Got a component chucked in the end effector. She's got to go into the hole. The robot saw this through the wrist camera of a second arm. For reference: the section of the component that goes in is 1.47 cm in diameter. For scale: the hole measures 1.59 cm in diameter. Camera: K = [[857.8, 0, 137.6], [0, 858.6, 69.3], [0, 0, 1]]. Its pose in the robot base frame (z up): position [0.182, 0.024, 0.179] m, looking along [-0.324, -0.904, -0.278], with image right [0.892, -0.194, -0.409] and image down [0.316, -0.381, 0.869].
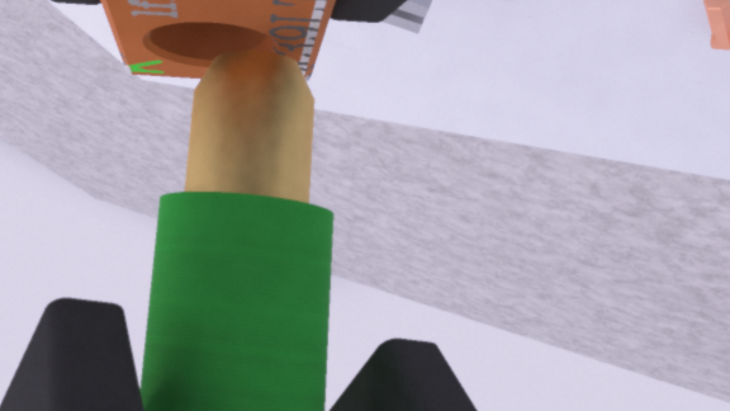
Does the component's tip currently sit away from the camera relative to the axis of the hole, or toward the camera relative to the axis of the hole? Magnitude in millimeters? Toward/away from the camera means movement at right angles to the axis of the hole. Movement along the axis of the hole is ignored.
toward, 1.4 mm
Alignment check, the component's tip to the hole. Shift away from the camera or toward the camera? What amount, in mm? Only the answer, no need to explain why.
away, 1.4 mm
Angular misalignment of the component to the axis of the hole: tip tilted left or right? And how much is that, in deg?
right, 1 deg
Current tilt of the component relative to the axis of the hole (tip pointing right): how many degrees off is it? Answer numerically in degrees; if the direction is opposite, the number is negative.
1
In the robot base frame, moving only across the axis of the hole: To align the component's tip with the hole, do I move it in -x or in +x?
-x
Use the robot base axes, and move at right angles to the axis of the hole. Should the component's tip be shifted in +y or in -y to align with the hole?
-y
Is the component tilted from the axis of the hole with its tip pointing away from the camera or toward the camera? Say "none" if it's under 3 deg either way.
none
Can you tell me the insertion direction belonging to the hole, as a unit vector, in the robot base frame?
[-0.31, 0.08, -0.95]
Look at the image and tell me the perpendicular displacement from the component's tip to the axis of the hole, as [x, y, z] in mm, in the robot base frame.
[-5.6, -0.7, 1.8]
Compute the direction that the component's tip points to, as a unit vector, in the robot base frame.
[-0.29, 0.09, -0.95]
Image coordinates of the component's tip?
(256, 63)
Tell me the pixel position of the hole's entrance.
(210, 46)
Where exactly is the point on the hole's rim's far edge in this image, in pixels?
(211, 65)
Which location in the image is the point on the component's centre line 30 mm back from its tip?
(237, 314)
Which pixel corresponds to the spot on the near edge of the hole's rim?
(210, 24)
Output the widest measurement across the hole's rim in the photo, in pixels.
126 px
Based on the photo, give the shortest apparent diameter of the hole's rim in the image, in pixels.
41 px
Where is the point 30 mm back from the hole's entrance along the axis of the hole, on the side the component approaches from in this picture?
(192, 289)
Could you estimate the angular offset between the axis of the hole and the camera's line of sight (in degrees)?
71 deg
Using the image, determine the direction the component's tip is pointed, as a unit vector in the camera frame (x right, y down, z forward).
[0.11, -0.95, 0.28]
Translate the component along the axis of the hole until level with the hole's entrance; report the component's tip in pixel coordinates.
(257, 45)
